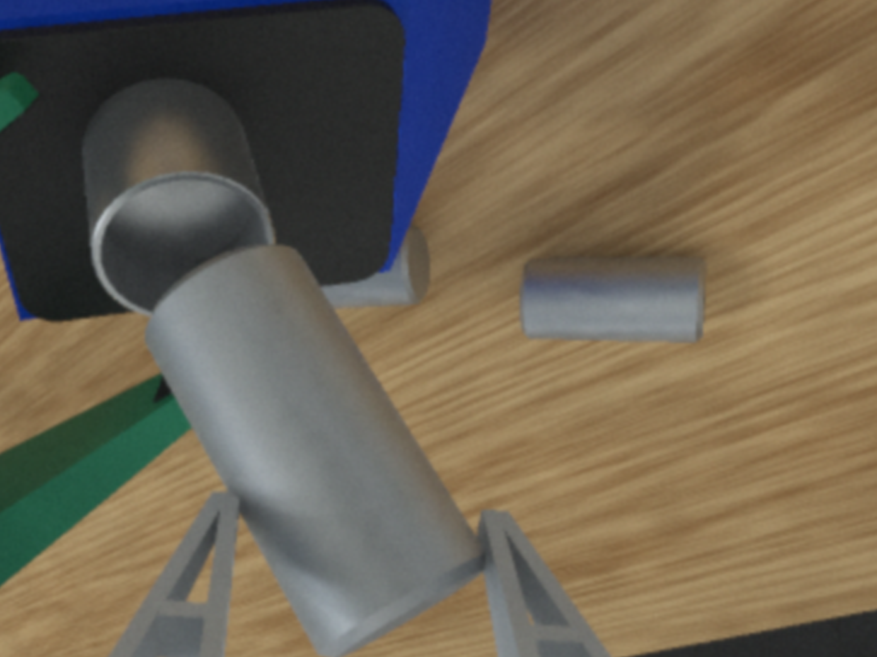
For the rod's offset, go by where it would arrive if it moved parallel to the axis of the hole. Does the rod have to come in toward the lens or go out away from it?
out

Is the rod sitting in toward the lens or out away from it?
in

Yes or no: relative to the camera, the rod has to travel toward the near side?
No

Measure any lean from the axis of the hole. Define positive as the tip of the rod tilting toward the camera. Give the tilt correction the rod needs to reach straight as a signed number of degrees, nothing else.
-24

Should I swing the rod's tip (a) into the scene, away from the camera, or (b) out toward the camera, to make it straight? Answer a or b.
a

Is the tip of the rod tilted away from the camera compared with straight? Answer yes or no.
no

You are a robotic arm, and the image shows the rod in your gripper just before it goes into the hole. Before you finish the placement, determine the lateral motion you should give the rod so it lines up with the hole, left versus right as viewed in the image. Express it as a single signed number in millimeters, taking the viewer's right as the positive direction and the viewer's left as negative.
-5 mm

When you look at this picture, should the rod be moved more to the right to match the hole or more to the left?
left

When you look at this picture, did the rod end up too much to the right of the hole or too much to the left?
right

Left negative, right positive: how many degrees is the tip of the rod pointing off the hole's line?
-17°
